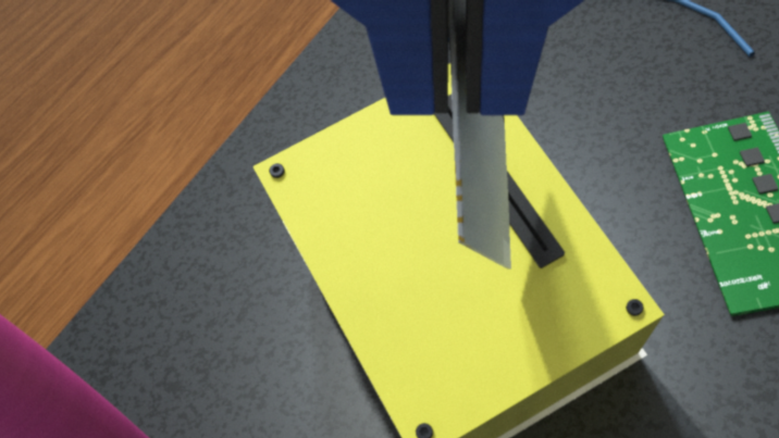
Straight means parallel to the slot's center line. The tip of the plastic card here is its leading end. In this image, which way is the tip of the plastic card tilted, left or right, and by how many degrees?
Right, 5.3 degrees
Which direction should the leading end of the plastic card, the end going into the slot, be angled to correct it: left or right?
left
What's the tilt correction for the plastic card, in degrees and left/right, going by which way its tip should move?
5.3° left
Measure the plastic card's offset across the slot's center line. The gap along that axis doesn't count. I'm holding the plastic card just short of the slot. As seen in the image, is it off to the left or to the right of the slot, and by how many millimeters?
To the right, 3.0 mm
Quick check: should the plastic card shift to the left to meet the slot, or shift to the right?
It should shift to the left.
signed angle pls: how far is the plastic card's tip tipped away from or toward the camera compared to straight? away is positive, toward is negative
+19.6°
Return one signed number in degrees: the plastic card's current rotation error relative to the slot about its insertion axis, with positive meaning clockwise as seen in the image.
29.8
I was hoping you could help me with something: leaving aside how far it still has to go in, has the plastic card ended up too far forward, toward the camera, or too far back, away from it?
forward
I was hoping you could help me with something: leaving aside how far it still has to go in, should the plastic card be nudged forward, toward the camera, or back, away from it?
back
